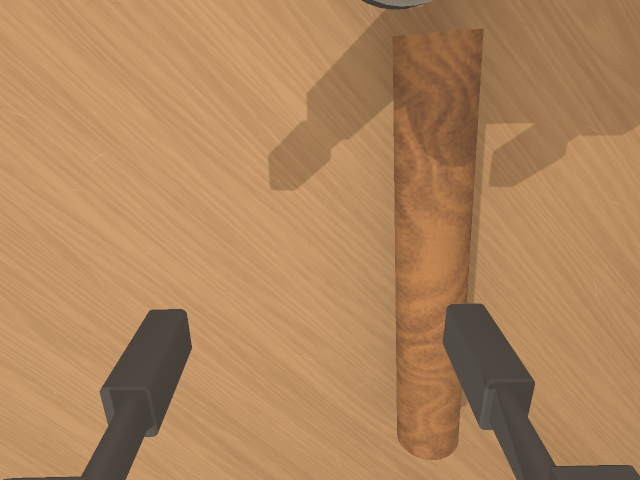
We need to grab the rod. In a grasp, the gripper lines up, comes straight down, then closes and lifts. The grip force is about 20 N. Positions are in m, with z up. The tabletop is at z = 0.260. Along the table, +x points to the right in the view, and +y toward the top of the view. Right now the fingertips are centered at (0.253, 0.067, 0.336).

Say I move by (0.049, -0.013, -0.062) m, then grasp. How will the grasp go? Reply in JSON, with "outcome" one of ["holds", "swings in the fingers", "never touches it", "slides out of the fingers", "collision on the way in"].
{"outcome": "holds"}

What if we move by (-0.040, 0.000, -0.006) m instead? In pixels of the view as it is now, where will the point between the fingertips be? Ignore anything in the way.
(181, 317)

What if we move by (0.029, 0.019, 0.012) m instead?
(436, 288)
